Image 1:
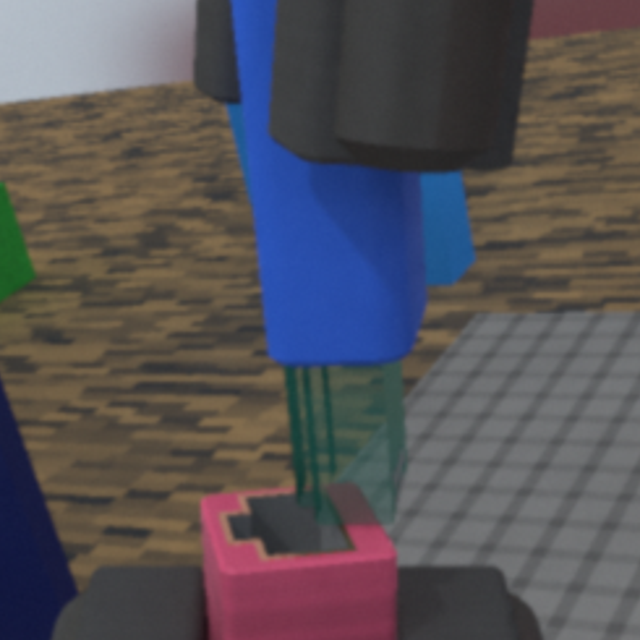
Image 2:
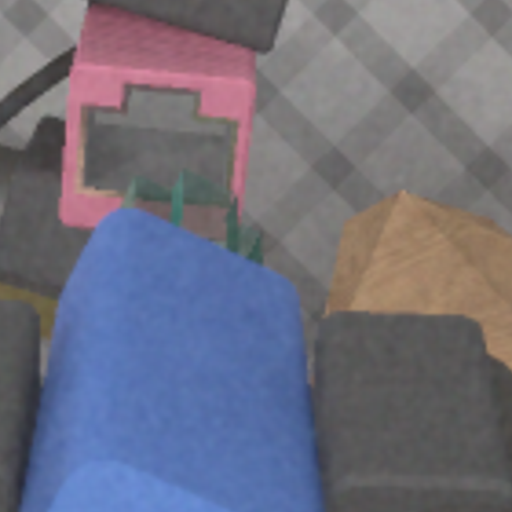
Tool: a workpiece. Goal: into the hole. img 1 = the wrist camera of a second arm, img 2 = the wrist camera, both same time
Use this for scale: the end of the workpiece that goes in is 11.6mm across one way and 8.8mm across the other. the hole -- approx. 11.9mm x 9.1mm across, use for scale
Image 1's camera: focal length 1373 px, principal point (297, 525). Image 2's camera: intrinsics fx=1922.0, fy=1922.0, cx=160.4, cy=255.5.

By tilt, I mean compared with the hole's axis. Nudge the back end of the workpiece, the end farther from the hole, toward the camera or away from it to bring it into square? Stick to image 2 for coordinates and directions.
Away from it
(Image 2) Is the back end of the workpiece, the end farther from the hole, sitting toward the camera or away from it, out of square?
Toward the camera
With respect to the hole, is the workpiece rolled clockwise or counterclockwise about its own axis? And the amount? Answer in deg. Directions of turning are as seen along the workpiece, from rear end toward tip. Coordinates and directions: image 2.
20.9 degrees clockwise
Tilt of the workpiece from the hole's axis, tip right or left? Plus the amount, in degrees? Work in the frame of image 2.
0.8 degrees left
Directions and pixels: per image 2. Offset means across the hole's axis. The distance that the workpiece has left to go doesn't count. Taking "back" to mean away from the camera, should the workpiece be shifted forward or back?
forward
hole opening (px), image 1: (294, 522)
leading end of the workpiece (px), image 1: (363, 496)
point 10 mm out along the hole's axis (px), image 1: (292, 413)
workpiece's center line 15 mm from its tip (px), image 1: (351, 333)
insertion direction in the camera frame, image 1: [0.02, 0.90, 0.43]
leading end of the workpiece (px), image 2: (181, 235)
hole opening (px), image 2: (156, 156)
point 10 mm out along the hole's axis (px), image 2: (150, 204)
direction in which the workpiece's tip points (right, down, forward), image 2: [0.02, -0.36, 0.93]
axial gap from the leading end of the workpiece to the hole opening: 0.5 mm
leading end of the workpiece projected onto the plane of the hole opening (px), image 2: (181, 233)
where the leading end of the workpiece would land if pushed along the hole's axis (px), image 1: (363, 501)
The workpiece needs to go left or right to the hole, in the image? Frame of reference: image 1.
Left
